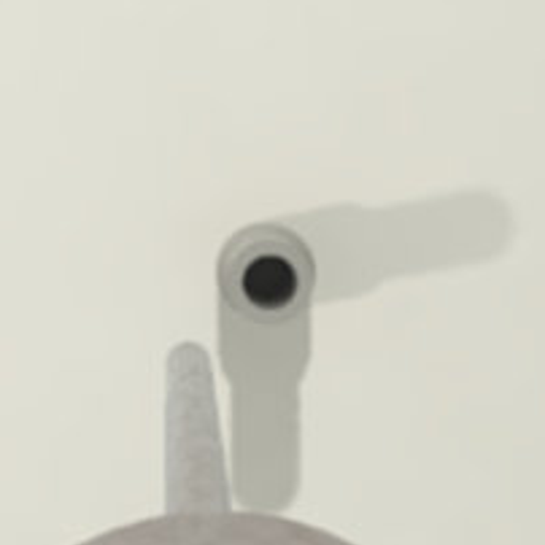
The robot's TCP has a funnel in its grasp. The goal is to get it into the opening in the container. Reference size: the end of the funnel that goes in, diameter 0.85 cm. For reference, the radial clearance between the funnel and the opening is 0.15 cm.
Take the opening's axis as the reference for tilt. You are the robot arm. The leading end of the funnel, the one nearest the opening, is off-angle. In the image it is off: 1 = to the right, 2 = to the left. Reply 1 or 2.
2

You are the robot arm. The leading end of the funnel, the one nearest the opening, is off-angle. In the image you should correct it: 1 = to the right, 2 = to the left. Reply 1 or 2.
1

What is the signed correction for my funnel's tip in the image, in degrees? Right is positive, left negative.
4°

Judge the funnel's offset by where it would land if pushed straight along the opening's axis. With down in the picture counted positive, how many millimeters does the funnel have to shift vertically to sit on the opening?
-8.2 mm

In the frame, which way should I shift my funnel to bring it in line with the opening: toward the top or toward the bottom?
top

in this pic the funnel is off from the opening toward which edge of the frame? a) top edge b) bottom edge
b

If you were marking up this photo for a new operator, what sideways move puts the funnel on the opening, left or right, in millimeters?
Right, 14.0 mm

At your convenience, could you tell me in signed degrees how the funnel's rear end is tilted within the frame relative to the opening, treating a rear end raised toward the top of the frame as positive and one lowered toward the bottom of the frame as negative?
-20°
